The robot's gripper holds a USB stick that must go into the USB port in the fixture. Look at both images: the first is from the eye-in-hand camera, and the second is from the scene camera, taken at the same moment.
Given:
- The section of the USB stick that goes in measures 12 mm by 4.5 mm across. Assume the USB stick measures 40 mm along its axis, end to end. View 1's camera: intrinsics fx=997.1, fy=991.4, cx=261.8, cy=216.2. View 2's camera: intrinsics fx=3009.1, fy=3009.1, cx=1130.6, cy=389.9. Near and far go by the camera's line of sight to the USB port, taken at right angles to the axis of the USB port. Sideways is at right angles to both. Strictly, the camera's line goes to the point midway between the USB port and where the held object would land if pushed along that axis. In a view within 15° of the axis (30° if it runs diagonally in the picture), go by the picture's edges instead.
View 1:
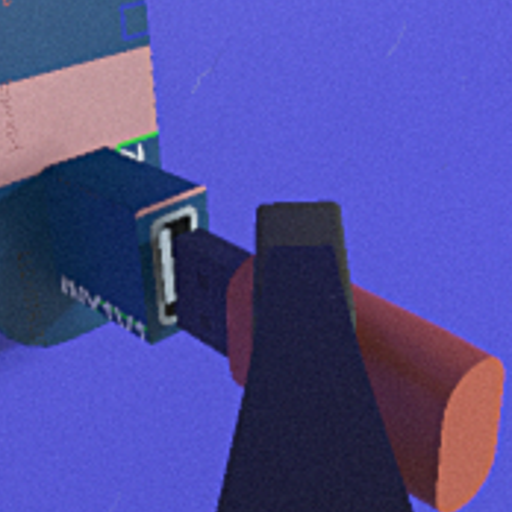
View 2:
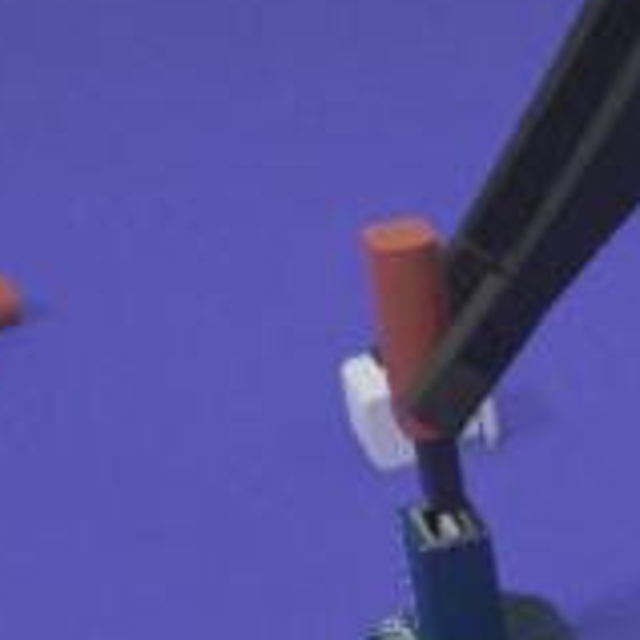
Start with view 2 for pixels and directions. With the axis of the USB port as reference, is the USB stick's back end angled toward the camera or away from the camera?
away

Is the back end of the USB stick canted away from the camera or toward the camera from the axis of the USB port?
away

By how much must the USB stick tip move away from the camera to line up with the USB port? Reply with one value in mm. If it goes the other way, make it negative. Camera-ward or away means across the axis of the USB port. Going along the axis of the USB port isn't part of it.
0

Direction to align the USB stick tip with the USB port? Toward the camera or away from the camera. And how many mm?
0 mm
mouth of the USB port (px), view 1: (177, 266)
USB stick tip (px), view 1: (187, 276)
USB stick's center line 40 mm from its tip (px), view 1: (469, 436)
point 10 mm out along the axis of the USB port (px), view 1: (233, 295)
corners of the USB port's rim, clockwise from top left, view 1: (156, 226), (190, 212), (197, 303), (165, 319)
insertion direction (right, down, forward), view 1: [-0.68, -0.29, 0.67]
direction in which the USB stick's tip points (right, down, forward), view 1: [-0.68, -0.32, 0.65]
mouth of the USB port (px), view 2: (442, 521)
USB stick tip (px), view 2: (445, 501)
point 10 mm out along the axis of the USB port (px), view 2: (432, 457)
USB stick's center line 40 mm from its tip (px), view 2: (398, 235)
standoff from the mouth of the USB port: 3 mm
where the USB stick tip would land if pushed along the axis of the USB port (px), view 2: (448, 519)
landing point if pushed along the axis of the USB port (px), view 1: (172, 268)
